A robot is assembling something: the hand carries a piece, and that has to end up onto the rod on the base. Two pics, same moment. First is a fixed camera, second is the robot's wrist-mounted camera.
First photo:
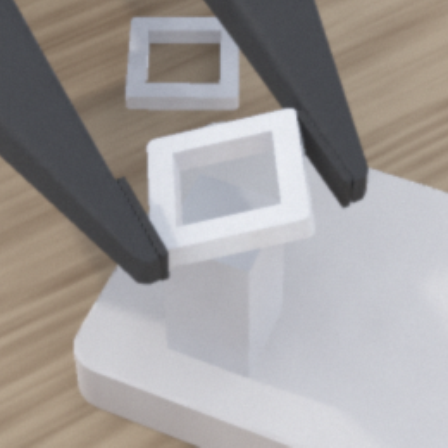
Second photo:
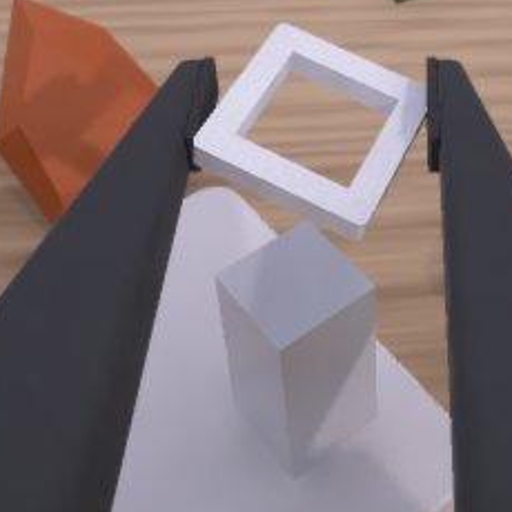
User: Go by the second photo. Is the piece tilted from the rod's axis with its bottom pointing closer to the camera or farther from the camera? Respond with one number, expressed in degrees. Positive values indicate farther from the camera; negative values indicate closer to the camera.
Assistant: 12
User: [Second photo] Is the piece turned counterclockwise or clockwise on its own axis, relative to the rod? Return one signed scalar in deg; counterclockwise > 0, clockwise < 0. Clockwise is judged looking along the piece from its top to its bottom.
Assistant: 28
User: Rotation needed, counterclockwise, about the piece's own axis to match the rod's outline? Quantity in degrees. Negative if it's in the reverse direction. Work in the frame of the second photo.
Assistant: -28
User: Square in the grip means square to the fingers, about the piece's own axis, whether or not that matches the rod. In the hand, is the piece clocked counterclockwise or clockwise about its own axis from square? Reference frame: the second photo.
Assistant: Clockwise
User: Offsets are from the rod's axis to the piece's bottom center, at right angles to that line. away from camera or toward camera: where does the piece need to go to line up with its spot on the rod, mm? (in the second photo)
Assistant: toward camera, 9.5 mm
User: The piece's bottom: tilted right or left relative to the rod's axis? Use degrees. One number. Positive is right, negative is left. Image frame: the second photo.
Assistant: -9
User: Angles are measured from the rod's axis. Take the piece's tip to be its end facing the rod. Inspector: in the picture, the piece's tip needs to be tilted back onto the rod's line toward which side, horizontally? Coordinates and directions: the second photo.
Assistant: Right
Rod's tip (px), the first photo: [224, 221]
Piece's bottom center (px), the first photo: [232, 196]
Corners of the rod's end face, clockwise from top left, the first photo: [200, 173], [285, 202], [249, 272], [161, 241]
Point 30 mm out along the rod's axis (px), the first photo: [222, 110]
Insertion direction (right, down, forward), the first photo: [0.01, 0.70, 0.71]
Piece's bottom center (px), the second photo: [315, 135]
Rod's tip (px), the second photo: [294, 280]
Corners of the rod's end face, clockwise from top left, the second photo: [214, 274], [307, 219], [375, 286], [279, 351]
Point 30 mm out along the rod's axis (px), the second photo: [281, 132]
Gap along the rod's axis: 20.1 mm
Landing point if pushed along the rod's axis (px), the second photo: [321, 229]
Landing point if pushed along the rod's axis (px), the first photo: [232, 268]
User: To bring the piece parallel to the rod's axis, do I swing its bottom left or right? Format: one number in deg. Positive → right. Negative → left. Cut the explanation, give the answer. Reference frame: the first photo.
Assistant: -14
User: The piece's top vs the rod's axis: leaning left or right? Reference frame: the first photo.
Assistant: Left
